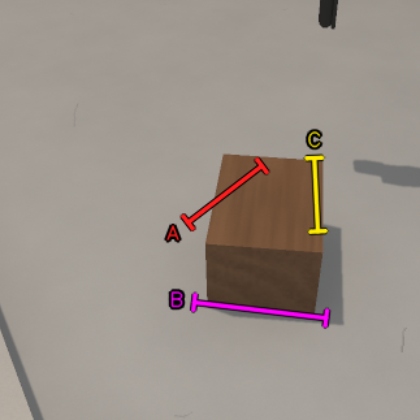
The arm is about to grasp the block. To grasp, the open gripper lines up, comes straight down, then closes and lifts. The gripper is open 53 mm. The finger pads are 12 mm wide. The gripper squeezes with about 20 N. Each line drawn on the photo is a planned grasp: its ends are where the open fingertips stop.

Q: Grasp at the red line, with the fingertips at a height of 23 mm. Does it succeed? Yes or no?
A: No
